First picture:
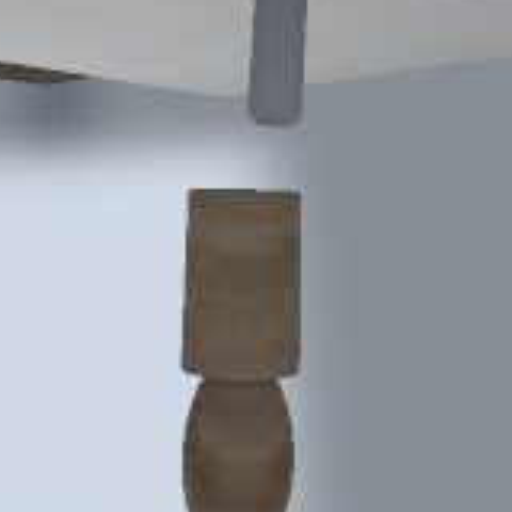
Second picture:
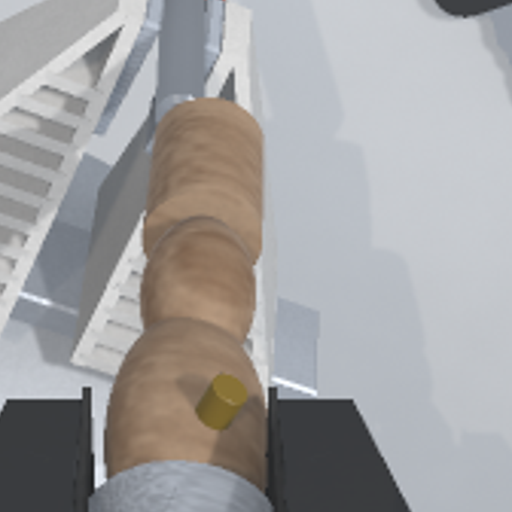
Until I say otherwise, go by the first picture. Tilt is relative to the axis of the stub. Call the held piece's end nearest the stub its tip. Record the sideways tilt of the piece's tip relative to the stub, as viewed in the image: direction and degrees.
Left, 2°

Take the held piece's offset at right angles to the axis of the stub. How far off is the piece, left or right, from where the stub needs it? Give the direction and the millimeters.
2.6 mm left

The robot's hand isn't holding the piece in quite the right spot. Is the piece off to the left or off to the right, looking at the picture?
It's off to the left.

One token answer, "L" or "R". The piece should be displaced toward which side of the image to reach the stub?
R

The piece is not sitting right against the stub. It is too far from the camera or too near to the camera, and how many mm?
Too far from the camera, by 2.5 mm.
